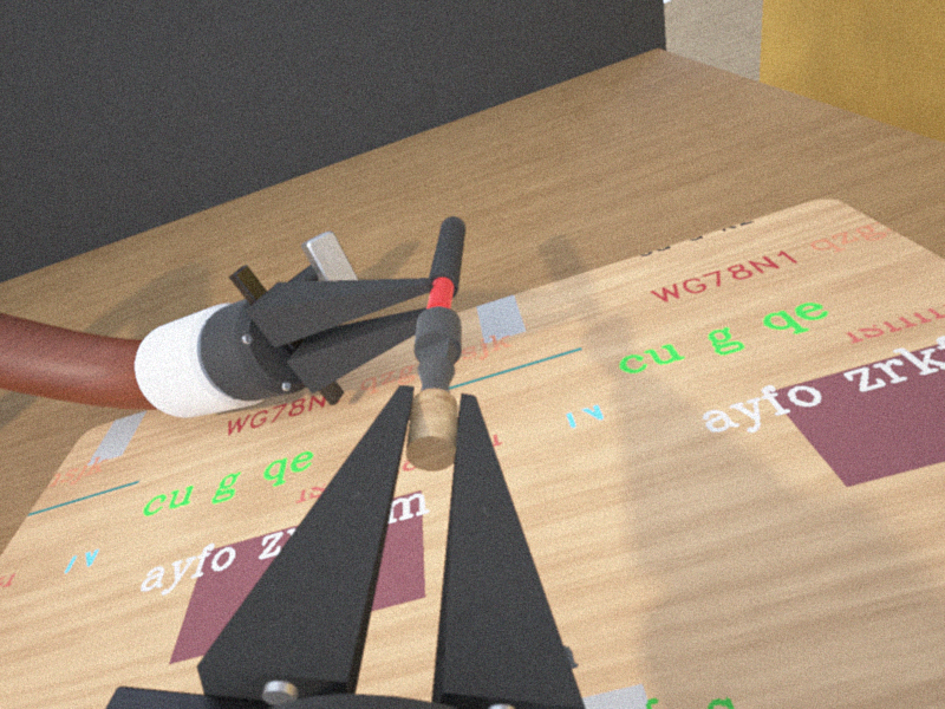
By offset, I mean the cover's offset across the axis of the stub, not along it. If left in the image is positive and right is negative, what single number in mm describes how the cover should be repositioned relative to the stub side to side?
+1.4 mm
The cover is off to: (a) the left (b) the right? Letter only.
b
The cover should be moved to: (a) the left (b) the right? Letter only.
a
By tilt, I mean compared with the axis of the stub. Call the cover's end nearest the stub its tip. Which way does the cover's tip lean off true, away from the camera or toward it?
Toward
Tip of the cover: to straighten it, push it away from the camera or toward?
Away
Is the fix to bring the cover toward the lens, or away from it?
Away from the lens, 1.4 mm.
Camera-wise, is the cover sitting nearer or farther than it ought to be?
nearer
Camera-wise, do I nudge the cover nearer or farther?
farther
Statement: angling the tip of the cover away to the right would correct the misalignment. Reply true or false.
true
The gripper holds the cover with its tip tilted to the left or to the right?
The tip is tilted to the left.
